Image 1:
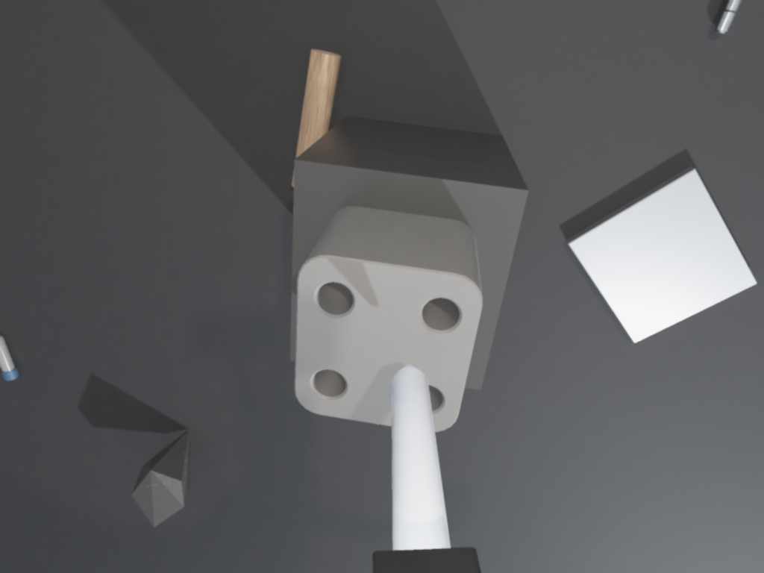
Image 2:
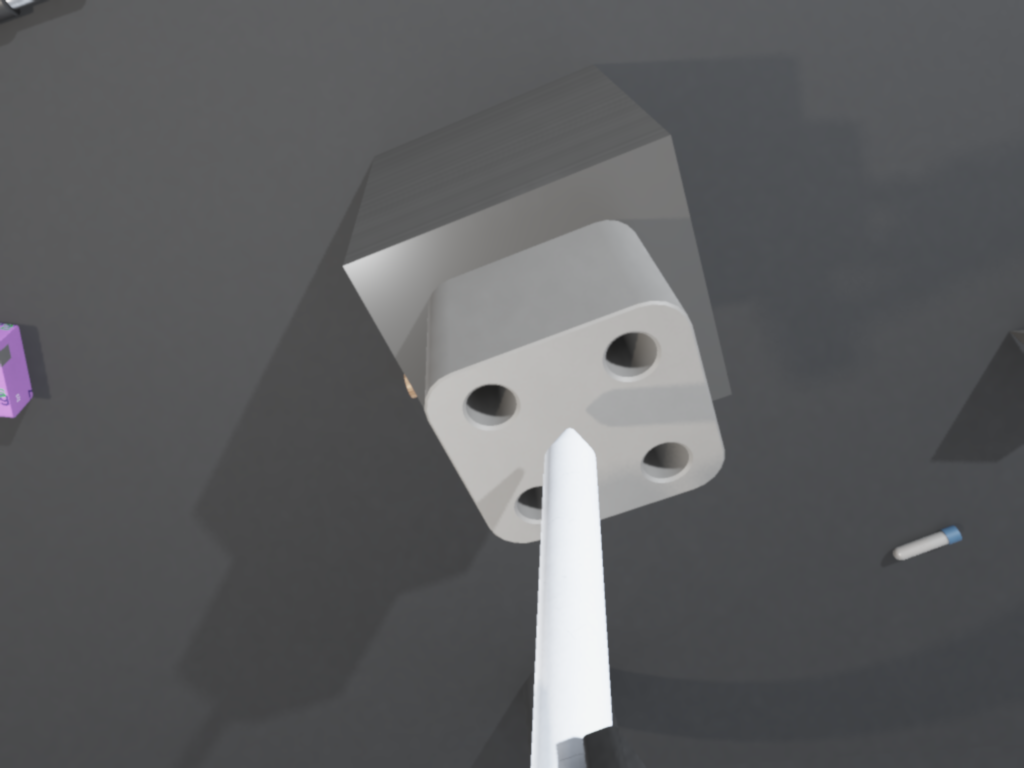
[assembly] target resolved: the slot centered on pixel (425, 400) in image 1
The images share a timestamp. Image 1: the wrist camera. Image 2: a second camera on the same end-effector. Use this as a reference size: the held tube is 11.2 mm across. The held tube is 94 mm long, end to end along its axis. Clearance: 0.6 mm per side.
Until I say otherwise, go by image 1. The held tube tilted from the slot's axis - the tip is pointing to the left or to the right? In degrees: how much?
Left, 6°

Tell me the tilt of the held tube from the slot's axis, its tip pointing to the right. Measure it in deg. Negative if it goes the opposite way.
-6

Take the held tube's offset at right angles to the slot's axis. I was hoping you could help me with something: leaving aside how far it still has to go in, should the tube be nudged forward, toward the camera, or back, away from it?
back

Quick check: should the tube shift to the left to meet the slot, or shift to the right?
It should shift to the right.

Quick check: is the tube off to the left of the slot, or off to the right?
It's off to the left.

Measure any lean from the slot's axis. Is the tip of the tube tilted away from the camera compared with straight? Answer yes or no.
yes

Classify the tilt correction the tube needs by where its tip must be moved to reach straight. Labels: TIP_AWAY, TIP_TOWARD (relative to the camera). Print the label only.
TIP_TOWARD
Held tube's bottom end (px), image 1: (408, 367)
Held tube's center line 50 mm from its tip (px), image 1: (416, 474)
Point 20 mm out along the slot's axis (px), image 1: (422, 440)
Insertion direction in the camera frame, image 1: [0.12, -0.45, 0.89]
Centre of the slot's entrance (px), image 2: (632, 357)
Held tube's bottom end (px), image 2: (569, 433)
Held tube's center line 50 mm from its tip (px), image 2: (571, 605)
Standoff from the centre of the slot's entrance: 9.3 mm
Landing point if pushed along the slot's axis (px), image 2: (563, 410)
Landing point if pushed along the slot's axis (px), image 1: (410, 351)

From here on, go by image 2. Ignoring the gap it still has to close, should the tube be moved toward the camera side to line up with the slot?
Yes

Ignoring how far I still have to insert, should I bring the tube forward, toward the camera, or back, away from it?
I should bring it forward.
